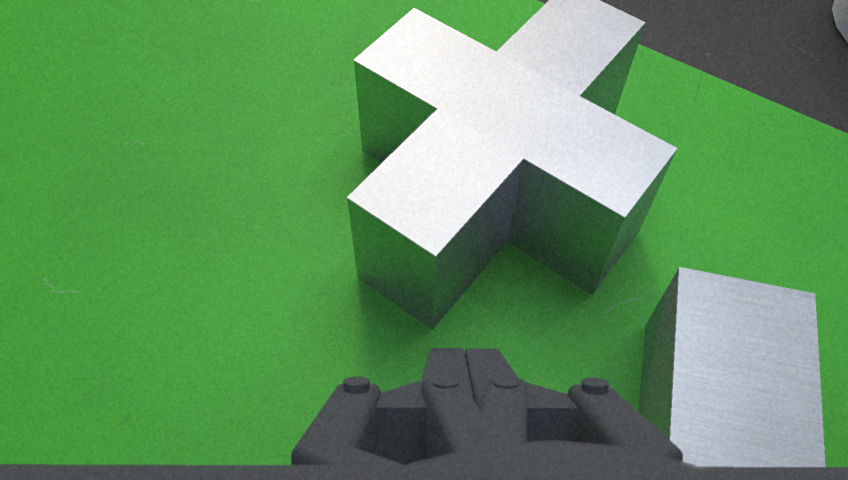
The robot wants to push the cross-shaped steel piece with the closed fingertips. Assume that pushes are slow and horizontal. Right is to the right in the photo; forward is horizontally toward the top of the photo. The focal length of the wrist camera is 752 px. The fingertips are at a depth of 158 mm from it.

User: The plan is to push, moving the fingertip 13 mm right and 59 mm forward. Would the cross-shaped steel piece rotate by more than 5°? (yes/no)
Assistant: no
